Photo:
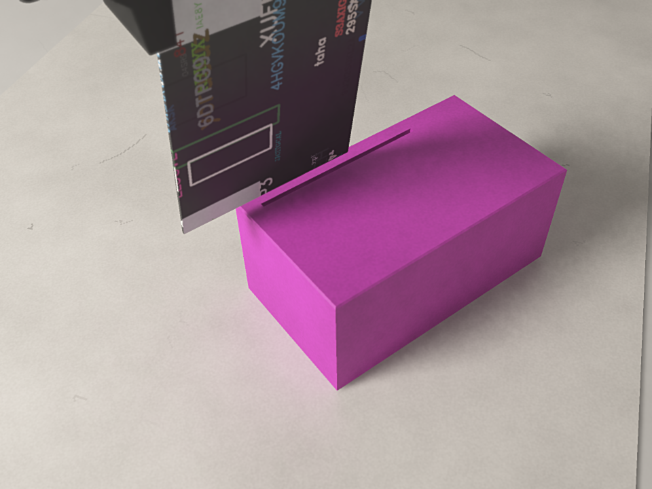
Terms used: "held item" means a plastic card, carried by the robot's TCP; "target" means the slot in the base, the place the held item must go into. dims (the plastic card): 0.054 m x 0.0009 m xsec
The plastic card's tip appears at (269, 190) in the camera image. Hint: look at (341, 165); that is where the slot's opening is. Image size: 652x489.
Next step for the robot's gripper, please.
Swing the plastic card's top 5.6 deg left and 7.7 deg away from the camera, pivoting on its tip. Move the plastic card 20.5 mm right and 12.5 mm away from the camera. Then slide it straight in.
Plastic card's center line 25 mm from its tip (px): (271, 125)
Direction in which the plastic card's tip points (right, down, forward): [-0.08, 0.58, 0.81]
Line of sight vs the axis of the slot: 49.3 deg
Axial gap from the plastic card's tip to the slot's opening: 3.2 mm
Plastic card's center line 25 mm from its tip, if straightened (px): (261, 116)
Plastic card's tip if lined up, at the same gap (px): (340, 157)
